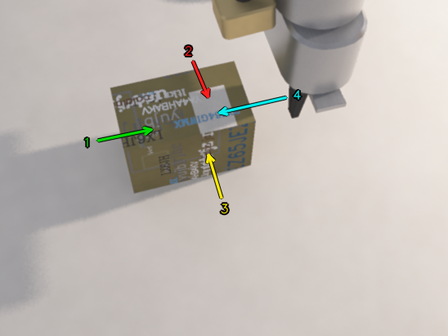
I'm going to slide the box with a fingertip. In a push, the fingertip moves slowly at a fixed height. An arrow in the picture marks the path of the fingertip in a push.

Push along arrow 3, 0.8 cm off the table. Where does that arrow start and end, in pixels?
From [221, 197] to [208, 155]

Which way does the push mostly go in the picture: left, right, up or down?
up

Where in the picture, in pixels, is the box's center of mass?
[183, 128]

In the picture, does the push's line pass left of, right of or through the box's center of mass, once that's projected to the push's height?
Right of it

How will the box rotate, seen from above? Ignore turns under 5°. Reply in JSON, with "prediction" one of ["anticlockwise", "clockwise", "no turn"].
{"prediction": "anticlockwise"}
